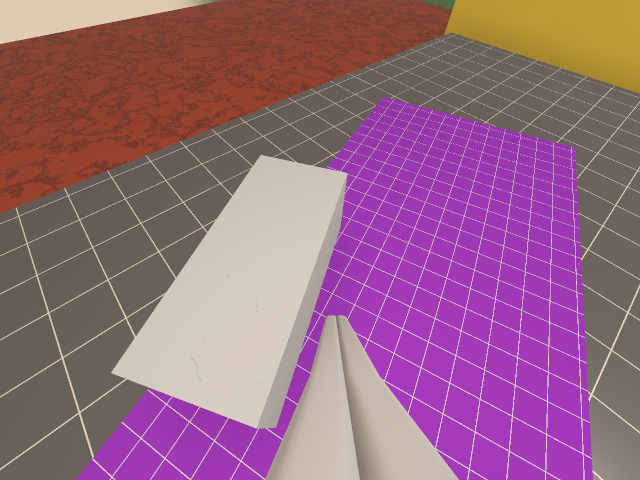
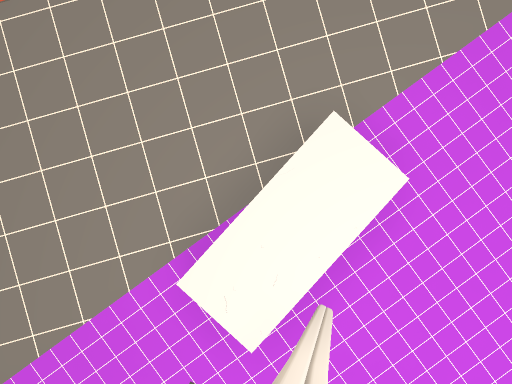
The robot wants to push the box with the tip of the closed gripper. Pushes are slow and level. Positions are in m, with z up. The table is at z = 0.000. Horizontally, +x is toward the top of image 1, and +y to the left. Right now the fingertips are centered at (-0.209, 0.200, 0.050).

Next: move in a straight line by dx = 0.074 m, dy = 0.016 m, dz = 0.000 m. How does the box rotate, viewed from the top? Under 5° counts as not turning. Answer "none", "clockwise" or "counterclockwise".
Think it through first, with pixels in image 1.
The push goes from (335, 319) to (308, 207).
In image 1, it goes mostly up.
The center of mass is at (267, 273). Projected to the push's height, it's at (262, 257).
The push's line passes right of the center of mass.
Pushing up, right of the center of mass, turns it counterclockwise.
Answer: counterclockwise

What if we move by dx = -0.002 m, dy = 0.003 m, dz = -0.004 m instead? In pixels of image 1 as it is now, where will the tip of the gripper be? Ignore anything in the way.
(328, 325)

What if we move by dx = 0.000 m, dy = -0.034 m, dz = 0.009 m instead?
(408, 313)

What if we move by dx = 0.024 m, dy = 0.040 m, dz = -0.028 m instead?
(269, 296)
